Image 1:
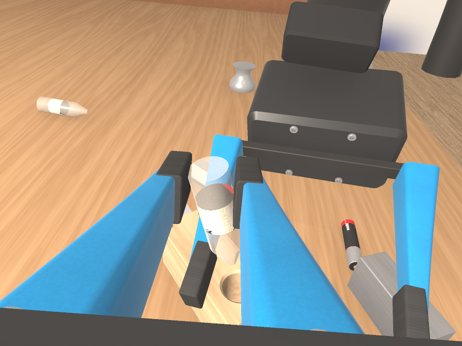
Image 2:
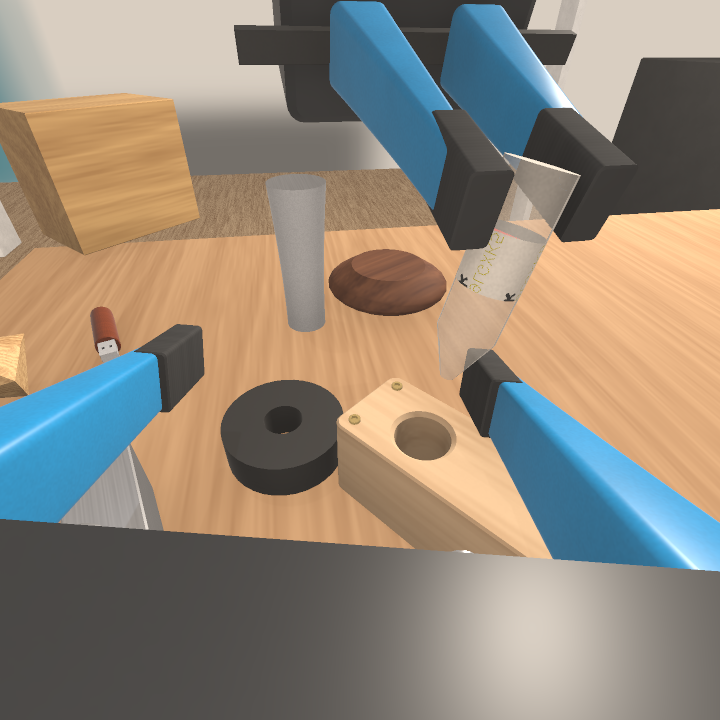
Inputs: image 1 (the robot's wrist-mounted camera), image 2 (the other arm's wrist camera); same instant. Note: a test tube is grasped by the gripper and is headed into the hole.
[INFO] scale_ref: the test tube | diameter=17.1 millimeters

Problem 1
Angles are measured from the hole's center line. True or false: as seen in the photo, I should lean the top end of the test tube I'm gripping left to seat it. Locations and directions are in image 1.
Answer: False
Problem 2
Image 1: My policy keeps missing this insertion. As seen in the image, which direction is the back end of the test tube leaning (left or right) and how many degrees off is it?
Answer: Left, 14 degrees
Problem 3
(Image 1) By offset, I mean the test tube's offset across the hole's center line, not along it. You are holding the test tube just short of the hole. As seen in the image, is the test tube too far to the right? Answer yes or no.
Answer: No
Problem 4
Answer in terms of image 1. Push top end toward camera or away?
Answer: away
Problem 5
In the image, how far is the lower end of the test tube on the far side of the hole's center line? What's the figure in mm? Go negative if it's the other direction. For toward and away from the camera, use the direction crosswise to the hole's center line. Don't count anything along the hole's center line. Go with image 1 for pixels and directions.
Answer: -2.7
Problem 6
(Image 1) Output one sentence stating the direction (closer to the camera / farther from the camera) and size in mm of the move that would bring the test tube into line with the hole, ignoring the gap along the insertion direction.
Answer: Move it 2.7 mm farther from the camera.
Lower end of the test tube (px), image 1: (232, 261)
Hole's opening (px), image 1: (239, 285)
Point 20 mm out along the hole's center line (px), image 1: (242, 262)
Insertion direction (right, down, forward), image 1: [-0.07, 0.81, 0.59]
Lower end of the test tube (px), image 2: (446, 375)
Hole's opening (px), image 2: (423, 434)
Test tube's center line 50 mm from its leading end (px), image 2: (522, 206)
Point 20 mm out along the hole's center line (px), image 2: (430, 389)
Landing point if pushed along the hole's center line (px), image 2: (437, 427)
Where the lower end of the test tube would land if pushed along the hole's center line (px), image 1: (228, 288)
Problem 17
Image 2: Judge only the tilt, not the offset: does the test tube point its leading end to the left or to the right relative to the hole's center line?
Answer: Left
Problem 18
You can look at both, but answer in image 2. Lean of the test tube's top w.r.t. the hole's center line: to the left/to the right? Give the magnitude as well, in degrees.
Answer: Right, 11°
